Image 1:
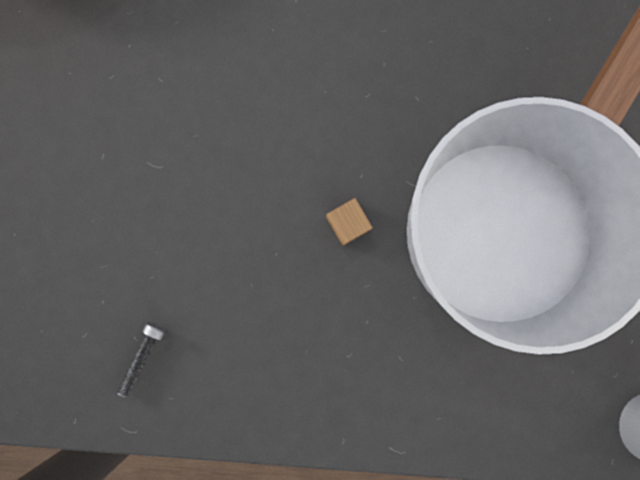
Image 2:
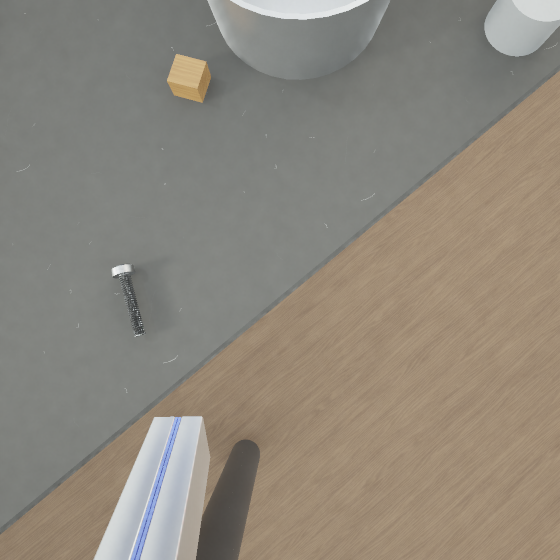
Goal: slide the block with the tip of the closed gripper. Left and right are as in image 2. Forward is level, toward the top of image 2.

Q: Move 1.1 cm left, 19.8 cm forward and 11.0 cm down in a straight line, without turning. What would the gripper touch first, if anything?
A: Nothing
